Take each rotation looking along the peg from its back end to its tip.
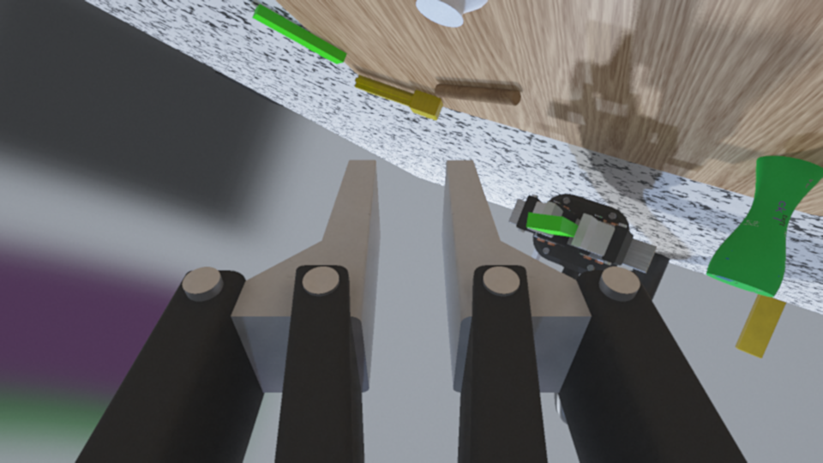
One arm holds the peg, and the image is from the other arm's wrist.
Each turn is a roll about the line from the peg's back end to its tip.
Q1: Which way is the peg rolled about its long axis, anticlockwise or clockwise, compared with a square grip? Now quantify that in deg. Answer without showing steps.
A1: 12° clockwise
